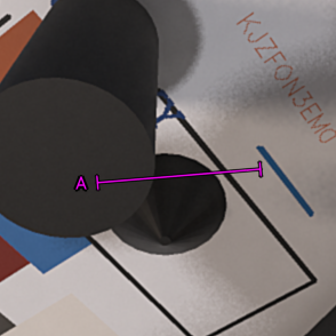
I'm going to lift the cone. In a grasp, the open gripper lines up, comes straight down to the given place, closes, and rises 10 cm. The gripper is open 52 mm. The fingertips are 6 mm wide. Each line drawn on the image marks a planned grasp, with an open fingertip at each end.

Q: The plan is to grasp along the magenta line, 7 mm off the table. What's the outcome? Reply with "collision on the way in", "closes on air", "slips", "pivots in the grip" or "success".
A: closes on air
